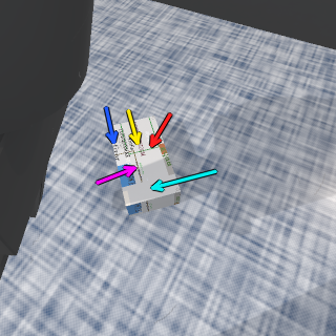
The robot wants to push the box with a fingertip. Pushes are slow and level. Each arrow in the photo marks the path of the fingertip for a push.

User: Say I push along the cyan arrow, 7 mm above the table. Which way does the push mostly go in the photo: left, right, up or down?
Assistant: left

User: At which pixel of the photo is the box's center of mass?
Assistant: (142, 163)

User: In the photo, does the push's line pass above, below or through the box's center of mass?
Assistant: Below it

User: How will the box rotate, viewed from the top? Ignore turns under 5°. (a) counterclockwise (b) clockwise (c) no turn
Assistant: b
